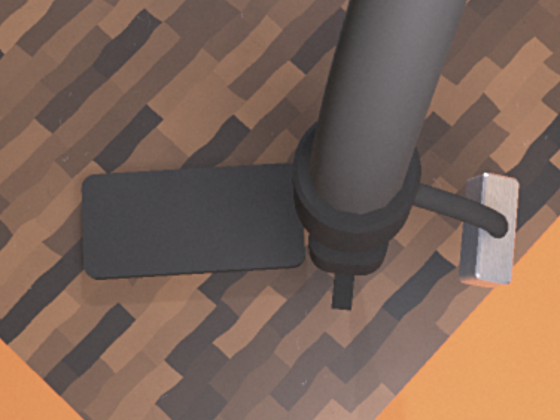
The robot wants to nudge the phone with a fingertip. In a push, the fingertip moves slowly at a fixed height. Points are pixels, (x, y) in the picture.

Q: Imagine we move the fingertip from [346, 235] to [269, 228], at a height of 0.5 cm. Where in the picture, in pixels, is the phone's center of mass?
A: [193, 221]

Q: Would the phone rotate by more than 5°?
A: No.
